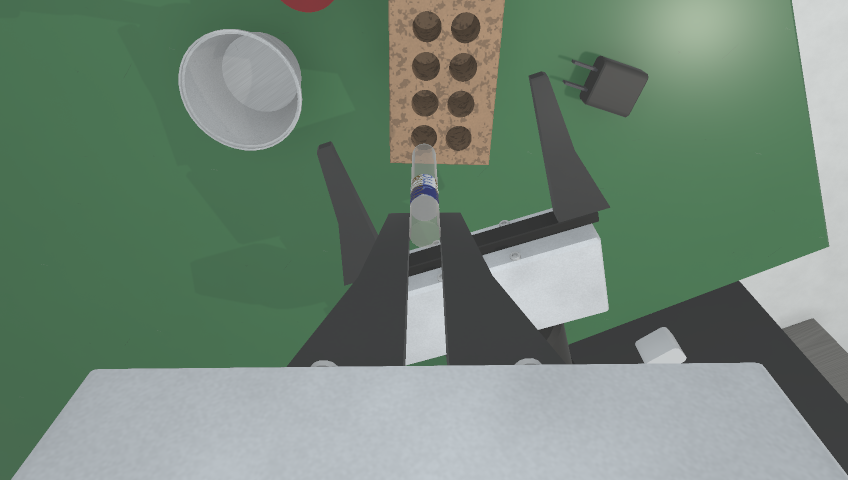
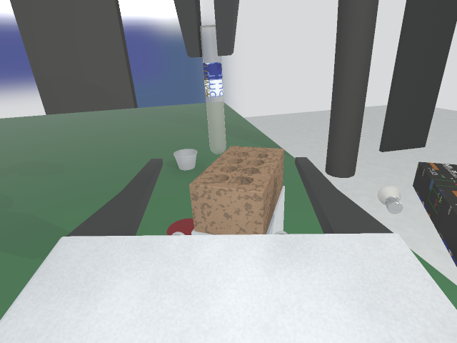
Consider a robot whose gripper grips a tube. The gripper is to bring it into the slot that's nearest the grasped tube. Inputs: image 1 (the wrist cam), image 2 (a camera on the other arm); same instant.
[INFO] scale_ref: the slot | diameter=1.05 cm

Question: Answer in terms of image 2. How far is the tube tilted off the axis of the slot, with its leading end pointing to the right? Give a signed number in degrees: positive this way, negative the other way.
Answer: 0.0
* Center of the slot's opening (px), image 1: (424, 137)
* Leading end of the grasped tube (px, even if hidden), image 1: (424, 151)
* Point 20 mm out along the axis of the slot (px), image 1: (424, 157)
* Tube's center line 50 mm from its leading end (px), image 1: (424, 215)
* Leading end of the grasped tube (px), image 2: (218, 153)
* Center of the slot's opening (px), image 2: (220, 178)
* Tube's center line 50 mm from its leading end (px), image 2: (211, 52)
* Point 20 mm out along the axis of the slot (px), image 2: (217, 143)
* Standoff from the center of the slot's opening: 14 mm
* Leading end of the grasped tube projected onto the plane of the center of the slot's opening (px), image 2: (220, 178)
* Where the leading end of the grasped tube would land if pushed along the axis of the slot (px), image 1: (423, 137)
